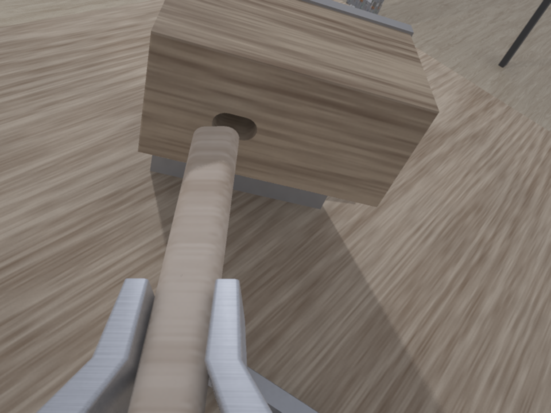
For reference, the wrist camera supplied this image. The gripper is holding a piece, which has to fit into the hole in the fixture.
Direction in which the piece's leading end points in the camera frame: [0.02, -0.72, 0.70]
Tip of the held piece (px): (216, 137)
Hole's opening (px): (234, 127)
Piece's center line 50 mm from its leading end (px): (192, 266)

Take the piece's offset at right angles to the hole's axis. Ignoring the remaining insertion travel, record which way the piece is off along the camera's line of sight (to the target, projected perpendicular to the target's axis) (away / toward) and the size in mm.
Toward, 3 mm

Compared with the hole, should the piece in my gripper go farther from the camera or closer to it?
It should go farther from the camera.

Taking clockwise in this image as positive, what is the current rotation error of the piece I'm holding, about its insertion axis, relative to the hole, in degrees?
-18°

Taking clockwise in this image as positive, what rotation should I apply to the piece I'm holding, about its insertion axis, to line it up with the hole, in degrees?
+18°
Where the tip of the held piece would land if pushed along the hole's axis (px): (219, 117)
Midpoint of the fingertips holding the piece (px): (187, 301)
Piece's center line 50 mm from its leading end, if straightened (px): (192, 266)
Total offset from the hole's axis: 6 mm
